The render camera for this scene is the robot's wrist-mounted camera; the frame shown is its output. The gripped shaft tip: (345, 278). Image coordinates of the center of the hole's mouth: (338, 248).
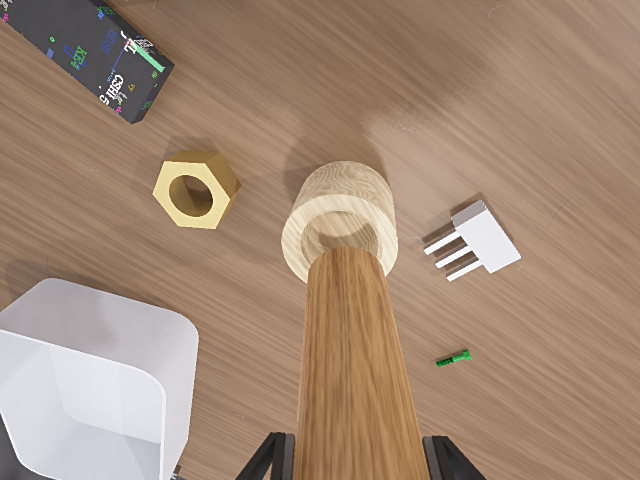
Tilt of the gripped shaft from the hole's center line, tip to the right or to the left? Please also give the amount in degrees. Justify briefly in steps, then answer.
Tip at (345, 278)
50 mm back along its center line: (353, 384)
If it were straight, that would be at (334, 380)
The difference has a component of 19.2 px to the right
At about 3.42 px/mm, that's 19.2 / 3.42 = 5.6 mm
Its rear end leans asin(5.6 / 50) = 6° that way, so its tip points to the left
Final answer: 6° left
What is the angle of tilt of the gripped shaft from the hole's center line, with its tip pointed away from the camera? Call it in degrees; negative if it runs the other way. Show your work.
Tip at (345, 278)
50 mm back along its center line: (353, 384)
If it were straight, that would be at (334, 380)
The difference has a component of 1.5 px further from the camera
At about 2.23 px/mm, that's 1.5 / 2.23 = 0.7 mm
Its rear end leans asin(0.7 / 50) = 1° that way, so its tip points nearer to the camera
Final answer: -1
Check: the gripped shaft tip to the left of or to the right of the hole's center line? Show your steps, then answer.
Tip at (345, 278), hole at (338, 248)
Gap along the axis ≈ 24.7 mm
Pushed straight in, it lands at (349, 247)
Its miss has a component of 10.7 px to the right
Scale that way ≈ 2.12 px/mm
Offset = 10.7 / 2.12 = 5.0 mm
Final answer: Right
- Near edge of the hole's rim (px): (342, 213)
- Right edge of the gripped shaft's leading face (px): (383, 281)
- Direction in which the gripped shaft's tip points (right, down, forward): [0.02, -0.53, 0.85]
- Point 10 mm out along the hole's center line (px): (336, 260)
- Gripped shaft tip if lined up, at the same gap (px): (333, 279)
